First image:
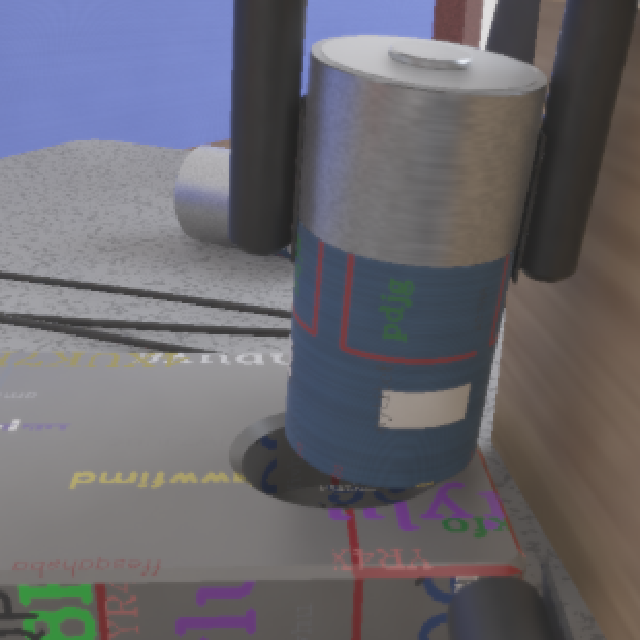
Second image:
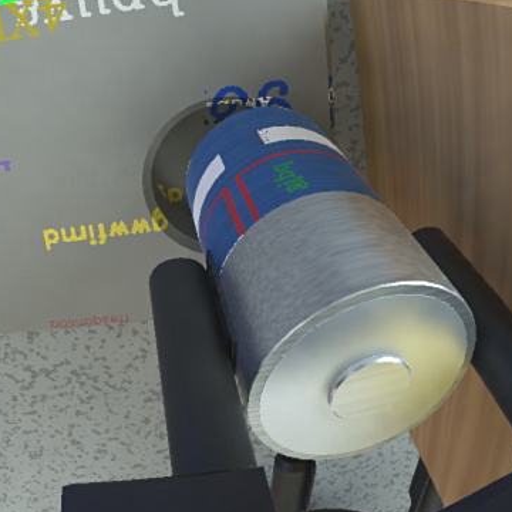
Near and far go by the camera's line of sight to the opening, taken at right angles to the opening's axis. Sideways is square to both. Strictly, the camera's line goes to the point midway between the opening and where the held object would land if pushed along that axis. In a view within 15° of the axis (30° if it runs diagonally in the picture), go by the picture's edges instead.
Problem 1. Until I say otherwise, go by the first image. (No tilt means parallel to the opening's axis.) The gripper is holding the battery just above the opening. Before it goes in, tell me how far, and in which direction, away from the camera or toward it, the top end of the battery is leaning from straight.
6.2 degrees, toward the camera

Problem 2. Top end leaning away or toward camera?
toward

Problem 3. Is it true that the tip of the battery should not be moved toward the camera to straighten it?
No

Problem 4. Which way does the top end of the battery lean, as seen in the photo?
Right

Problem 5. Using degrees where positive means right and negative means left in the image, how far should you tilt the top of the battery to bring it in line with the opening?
-3.5°

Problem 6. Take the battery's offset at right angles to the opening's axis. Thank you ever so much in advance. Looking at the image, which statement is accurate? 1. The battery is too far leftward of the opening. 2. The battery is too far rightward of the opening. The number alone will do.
2

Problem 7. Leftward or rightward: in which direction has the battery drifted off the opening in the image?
Rightward

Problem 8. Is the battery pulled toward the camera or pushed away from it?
pushed

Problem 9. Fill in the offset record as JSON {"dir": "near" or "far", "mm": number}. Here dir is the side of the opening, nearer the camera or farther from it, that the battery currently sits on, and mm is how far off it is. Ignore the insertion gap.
{"dir": "far", "mm": 1.4}
